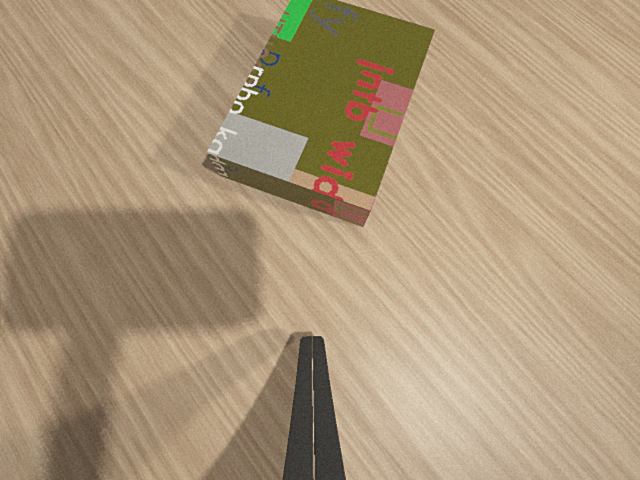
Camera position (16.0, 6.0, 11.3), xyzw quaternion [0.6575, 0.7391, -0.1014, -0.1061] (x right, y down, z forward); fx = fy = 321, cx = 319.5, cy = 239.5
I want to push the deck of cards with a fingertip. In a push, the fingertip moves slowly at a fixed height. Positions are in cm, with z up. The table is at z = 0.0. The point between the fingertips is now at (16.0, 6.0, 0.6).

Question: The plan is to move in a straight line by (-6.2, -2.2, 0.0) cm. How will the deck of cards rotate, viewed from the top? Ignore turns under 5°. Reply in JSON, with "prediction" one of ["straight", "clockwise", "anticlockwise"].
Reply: {"prediction": "clockwise"}
